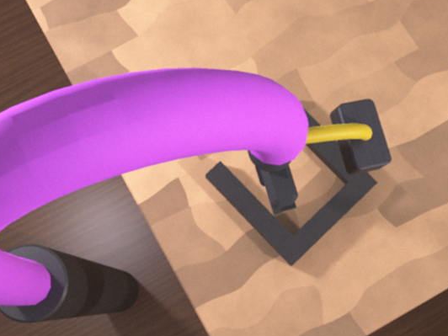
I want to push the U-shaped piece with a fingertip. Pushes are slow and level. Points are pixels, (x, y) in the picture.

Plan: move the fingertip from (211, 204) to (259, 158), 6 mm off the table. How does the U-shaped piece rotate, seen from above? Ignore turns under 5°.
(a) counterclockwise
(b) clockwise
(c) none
b
